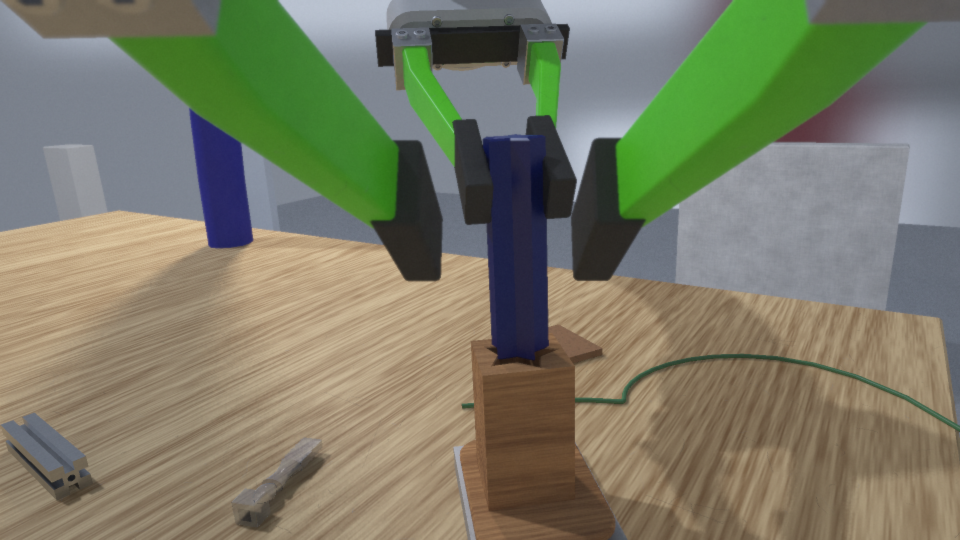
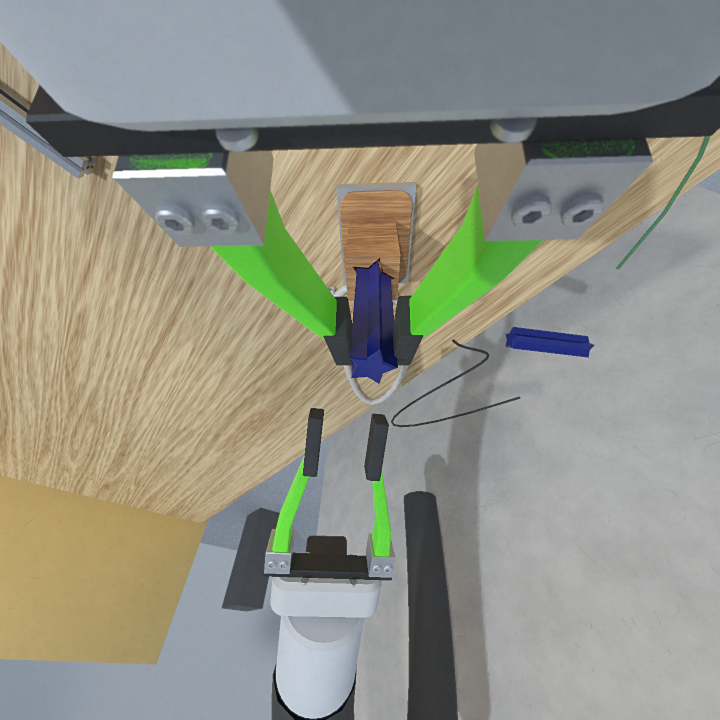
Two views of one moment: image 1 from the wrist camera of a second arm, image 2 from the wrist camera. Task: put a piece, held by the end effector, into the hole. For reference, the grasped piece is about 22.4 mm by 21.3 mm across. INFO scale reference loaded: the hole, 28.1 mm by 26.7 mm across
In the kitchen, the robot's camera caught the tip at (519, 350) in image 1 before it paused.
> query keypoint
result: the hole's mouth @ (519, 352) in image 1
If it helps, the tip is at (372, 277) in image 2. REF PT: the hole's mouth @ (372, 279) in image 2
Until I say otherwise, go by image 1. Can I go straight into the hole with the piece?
No. Shift the piece 1.4 mm to the near side. Then guide it straight in.
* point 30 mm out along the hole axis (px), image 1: (517, 278)
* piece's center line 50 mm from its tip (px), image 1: (515, 223)
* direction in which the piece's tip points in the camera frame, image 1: [0.05, 0.96, 0.28]
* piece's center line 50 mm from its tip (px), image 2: (371, 325)
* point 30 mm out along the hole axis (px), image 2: (372, 306)
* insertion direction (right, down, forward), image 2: [0.03, -0.70, 0.71]
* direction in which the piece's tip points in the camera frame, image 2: [0.03, -0.70, 0.71]
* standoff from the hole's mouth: 0.2 mm
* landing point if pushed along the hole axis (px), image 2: (372, 277)
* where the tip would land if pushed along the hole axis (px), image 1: (519, 351)
